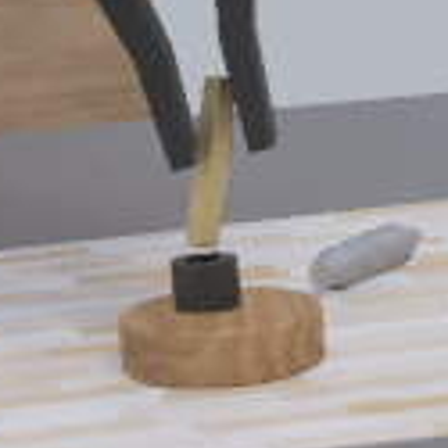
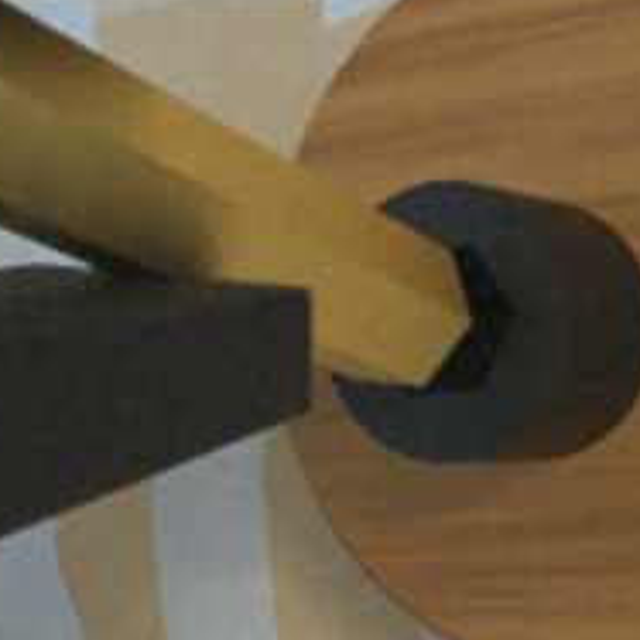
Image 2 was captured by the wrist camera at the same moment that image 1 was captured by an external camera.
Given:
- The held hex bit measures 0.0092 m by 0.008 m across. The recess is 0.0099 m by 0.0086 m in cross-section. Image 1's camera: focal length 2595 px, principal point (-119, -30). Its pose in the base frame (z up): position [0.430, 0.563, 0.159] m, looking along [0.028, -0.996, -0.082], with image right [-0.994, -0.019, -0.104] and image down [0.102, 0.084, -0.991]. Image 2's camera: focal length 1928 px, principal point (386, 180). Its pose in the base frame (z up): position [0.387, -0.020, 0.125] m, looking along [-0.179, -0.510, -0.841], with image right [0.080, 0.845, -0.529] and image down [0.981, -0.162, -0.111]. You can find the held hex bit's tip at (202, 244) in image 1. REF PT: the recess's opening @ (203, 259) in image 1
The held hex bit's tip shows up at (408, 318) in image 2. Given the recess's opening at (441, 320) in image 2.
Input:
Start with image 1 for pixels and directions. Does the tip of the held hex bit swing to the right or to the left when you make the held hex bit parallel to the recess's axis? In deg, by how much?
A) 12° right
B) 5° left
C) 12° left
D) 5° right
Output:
A
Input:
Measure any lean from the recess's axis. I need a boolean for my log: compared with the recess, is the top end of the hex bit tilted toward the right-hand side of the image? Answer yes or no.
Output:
yes
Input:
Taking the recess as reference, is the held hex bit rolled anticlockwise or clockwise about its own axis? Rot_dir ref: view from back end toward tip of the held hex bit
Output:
Clockwise
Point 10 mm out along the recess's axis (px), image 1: (200, 219)
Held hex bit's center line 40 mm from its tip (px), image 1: (220, 86)
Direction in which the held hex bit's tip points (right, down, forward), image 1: [-0.10, 0.99, 0.10]
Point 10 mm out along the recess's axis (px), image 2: (349, 311)
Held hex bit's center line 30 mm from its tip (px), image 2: (67, 150)
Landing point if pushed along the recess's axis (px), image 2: (440, 321)
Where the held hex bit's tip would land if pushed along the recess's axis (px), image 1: (203, 258)
